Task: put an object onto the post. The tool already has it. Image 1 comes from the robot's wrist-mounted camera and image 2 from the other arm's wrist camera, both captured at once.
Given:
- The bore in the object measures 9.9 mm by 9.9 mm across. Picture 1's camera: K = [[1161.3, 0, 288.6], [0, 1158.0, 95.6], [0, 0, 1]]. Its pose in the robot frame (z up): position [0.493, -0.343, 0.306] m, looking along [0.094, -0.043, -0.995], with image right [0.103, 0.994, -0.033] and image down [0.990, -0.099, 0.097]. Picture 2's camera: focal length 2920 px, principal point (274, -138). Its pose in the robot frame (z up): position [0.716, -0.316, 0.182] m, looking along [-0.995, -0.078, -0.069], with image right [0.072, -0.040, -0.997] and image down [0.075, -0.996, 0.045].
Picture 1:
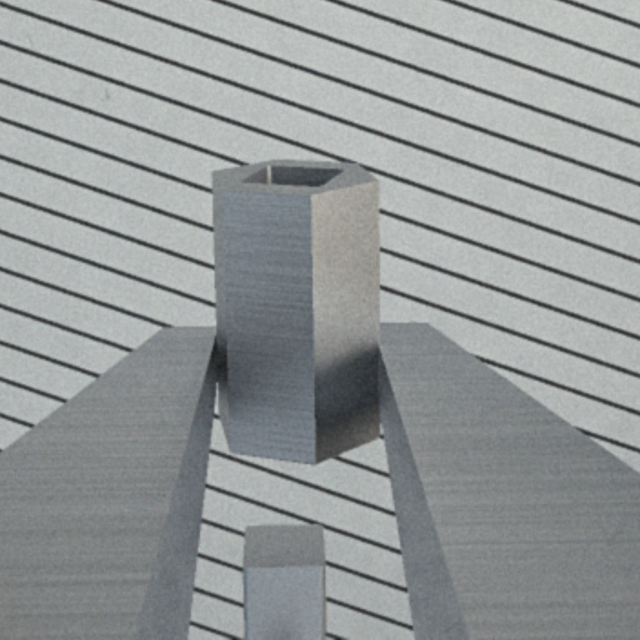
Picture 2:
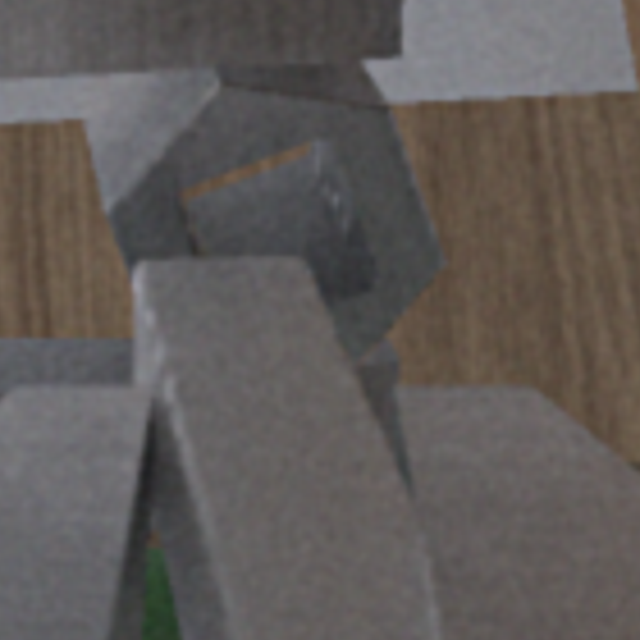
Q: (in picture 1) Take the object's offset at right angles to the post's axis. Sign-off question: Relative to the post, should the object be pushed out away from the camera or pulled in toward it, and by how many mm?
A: In toward the camera, 5 mm
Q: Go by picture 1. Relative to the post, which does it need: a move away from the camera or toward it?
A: toward
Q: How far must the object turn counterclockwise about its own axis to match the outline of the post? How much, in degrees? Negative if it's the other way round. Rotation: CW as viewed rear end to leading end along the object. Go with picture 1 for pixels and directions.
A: 19.4
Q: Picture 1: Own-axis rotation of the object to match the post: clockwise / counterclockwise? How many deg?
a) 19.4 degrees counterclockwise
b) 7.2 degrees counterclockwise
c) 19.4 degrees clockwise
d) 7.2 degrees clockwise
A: a
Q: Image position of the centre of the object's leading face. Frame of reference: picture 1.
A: (298, 428)
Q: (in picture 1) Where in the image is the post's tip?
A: (284, 545)
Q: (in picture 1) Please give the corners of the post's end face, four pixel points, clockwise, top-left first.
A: (245, 525), (323, 524), (325, 566), (242, 567)
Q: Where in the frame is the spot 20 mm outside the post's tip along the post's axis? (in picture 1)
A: (280, 384)
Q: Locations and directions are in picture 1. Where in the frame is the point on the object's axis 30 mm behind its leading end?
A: (293, 185)
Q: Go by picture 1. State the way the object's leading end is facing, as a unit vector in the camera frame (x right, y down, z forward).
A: [0.02, 0.99, 0.14]
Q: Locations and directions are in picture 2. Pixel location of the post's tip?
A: (220, 341)
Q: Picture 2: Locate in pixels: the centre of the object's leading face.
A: (278, 240)
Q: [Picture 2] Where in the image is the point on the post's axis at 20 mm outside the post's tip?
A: (187, 238)
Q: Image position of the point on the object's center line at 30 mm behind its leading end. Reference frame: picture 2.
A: (225, 117)
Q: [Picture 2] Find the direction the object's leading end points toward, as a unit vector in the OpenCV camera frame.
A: [0.12, 0.16, -0.98]
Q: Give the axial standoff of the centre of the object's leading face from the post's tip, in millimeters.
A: 12 mm
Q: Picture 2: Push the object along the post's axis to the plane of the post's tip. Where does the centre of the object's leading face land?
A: (305, 305)
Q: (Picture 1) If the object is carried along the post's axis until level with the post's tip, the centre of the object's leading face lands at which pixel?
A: (299, 524)
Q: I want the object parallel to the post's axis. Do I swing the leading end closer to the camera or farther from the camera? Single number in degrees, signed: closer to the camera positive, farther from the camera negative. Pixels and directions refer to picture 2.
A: 0.0
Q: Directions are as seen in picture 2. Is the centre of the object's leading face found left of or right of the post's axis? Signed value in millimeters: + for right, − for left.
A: 5
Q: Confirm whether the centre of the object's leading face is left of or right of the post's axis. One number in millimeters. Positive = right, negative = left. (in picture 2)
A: 5
